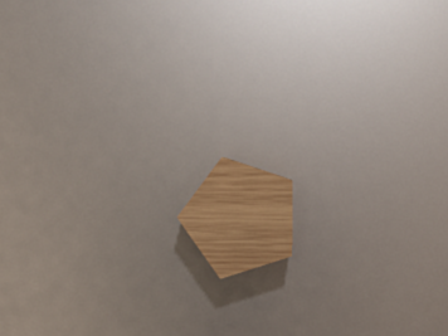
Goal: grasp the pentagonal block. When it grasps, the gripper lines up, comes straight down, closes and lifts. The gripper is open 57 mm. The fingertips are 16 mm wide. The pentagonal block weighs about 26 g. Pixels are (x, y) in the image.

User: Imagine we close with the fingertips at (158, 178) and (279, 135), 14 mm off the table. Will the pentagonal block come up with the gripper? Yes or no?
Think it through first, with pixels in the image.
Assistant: Way in: clear.
The fingers overlap it by 10 mm from their tips.
They meet a corner or a slope.
That's too steep for friction to hold.
Answer: No
